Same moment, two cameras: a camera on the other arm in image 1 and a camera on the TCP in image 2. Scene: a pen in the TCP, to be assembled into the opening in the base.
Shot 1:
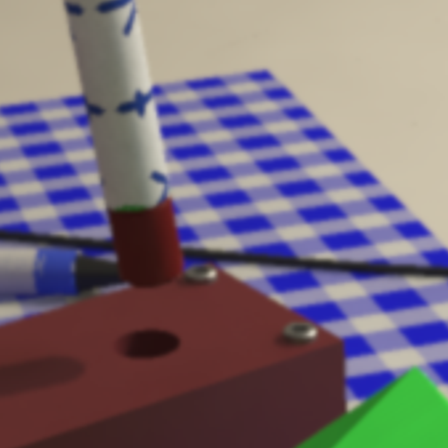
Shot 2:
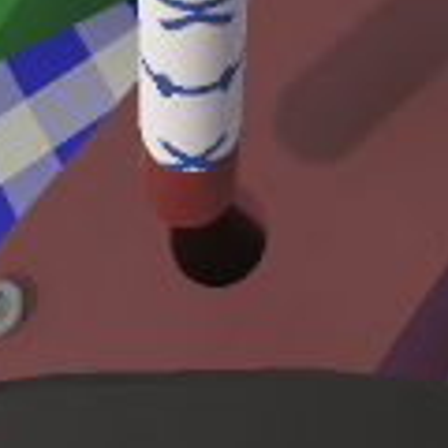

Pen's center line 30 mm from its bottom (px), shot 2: (192,49)
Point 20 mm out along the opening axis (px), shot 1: (138,235)
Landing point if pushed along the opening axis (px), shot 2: (197,223)
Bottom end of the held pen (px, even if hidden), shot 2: (189,181)
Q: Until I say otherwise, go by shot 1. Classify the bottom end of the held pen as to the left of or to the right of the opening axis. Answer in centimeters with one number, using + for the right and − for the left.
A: 0.2
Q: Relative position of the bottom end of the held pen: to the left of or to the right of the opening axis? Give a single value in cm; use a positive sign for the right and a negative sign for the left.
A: 0.2
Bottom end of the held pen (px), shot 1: (152,275)
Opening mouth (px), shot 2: (218,233)
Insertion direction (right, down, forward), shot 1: [0.06, 0.90, 0.44]
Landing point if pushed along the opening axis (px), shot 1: (158,348)
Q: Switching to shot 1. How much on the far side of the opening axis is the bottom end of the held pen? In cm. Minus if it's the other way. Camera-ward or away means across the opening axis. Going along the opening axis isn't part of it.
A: -0.2
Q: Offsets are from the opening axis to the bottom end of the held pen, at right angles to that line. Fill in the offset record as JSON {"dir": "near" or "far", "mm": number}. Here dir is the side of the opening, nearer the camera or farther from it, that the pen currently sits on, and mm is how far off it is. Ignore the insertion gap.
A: {"dir": "near", "mm": 2}
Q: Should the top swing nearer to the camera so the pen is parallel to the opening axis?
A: No
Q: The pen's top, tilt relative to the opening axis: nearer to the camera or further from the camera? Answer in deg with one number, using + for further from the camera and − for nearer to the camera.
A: -2.4
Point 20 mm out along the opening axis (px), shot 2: (206,169)
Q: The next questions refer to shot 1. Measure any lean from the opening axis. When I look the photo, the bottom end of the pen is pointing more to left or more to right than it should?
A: right
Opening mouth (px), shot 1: (146,344)
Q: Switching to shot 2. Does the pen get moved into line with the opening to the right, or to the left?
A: right
